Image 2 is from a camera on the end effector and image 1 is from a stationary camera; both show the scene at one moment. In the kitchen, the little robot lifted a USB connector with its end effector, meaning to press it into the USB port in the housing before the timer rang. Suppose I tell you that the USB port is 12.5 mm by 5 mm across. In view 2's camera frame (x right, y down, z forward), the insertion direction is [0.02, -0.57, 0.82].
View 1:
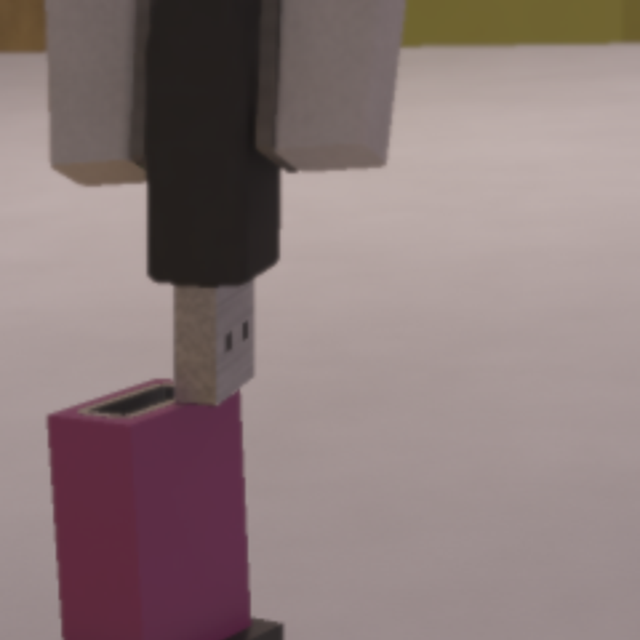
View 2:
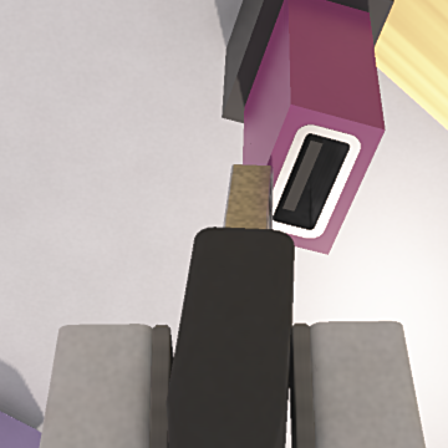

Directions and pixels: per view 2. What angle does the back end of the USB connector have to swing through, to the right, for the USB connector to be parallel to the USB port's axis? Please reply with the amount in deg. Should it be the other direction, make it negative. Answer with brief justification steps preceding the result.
Tip at (252, 208)
30 mm back along its center line: (229, 411)
If it were straight, that would be at (247, 415)
The difference has a component of 17.7 px to the left
At about 11.22 px/mm, that's 17.7 / 11.22 = 1.6 mm
Its back end leans asin(1.6 / 30) = 3° that way, so its tip points to the right
Answer: +3

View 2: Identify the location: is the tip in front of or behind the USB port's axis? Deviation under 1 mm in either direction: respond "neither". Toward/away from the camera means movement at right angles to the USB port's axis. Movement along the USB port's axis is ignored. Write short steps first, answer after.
View 2: tip at (252, 208), USB port at (310, 183)
View 1: tip at (215, 391), USB port at (144, 400)
Let g be the gap along the axis, d the offset away from view 2's camera, and s the offset to the right in view 2
s ≈ -6.3 mm
In view 2 it looks 2.5 mm out along the axis: 0.6 g + 0.8 d + 0.03 s = 2.5
In view 1 it looks 0.5 mm out along the axis: 0.98 g + 0.21 d + 0.07 s = 0.5
Solving: g = 0.3 mm, d = 3.1 mm
Answer: Behind

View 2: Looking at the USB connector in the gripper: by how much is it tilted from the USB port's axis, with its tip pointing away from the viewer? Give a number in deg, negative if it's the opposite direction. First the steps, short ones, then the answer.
If it were straight, the USB connector would be seen about 38° from end-on
It's seen about 37° from end-on
Its back end leans 38 - 37 = 1° toward the viewer, so its tip points away from the viewer
Answer: +1

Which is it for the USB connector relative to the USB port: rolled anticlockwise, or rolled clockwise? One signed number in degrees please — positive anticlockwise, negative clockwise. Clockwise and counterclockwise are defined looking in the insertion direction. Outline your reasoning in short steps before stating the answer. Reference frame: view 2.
Across its tip, its midline runs from (231, 207) to (272, 209)
Matched to the USB port, that would run from (232, 202) to (271, 214)
So it's rolled about 17° anticlockwise
Answer: +17
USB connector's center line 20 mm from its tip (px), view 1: (214, 191)
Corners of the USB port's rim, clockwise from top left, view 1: (85, 411), (162, 385), (202, 389), (125, 416)
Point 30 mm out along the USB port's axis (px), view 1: (126, 97)
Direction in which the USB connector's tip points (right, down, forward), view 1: [0.05, 0.96, 0.28]
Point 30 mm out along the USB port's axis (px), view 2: (319, 387)
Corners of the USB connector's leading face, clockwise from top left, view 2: (231, 162), (273, 164), (272, 252), (232, 250)
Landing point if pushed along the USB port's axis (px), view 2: (252, 206)
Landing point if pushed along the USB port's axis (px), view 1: (215, 394)

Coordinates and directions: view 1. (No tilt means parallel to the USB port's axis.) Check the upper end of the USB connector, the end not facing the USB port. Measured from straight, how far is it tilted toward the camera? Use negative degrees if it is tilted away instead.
2°

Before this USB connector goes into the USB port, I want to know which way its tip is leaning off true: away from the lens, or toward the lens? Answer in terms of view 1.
Away from the lens
